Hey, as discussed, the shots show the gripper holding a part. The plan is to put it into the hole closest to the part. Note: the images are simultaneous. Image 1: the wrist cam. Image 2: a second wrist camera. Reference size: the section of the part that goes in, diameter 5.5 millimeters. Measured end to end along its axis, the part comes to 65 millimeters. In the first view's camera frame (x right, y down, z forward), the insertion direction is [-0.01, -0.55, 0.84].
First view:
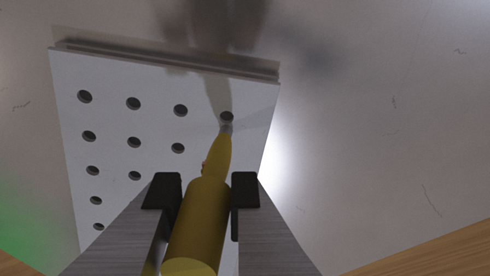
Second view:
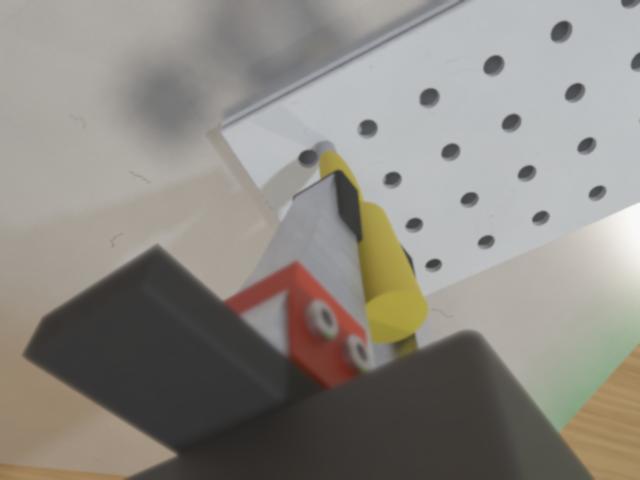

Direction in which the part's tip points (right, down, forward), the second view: [-0.19, -0.62, 0.76]
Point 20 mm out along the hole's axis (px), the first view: (224, 145)
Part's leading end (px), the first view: (226, 130)
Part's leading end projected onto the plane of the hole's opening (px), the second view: (324, 147)
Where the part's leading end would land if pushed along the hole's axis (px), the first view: (226, 129)
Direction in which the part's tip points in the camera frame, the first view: [0.10, -0.57, 0.82]
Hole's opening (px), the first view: (226, 117)
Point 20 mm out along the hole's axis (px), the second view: (315, 194)
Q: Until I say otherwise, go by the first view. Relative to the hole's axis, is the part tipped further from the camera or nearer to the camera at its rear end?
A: Further
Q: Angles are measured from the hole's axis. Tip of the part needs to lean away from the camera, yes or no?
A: Yes
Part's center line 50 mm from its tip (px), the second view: (371, 265)
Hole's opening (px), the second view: (308, 158)
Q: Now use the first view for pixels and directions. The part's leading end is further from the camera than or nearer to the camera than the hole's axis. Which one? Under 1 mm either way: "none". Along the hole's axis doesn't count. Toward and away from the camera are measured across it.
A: Further
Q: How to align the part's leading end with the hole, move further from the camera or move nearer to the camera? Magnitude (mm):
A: Nearer, 5.6 mm
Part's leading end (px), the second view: (325, 148)
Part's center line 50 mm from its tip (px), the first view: (201, 226)
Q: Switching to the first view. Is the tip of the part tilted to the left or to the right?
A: The tip is tilted to the right.
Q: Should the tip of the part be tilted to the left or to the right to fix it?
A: The tip should be tilted to the left.
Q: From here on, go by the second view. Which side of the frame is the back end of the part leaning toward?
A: Right
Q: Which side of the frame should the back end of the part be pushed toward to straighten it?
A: Left
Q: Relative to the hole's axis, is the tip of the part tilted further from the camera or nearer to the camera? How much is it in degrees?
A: Nearer, 4.6 deg
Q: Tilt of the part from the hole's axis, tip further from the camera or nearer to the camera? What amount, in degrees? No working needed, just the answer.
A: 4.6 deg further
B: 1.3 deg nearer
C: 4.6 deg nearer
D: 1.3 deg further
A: C
